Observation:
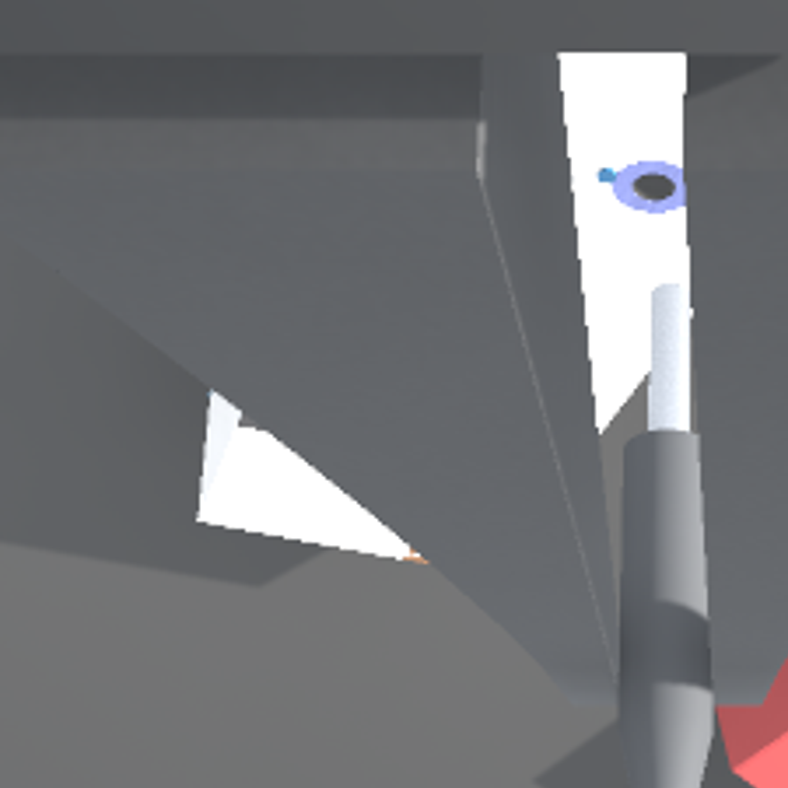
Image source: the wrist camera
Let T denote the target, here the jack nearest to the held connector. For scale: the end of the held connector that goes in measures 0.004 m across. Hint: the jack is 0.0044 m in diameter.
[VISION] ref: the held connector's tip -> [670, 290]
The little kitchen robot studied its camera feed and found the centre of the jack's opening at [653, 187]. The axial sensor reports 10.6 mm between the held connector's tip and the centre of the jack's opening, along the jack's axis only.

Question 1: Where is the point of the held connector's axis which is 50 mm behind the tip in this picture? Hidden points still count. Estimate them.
[665, 768]
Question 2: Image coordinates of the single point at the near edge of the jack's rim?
[654, 173]
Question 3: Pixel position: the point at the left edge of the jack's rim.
[631, 186]
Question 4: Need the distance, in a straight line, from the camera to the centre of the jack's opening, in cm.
19.7 cm
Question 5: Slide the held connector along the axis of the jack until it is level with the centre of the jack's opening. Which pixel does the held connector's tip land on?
[671, 199]
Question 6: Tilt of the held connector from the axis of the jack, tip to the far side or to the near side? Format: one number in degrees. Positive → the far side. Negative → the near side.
0
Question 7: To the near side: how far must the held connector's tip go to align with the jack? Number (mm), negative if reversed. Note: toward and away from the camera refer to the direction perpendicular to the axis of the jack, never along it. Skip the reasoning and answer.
2
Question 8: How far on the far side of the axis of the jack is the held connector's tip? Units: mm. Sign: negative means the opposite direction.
2
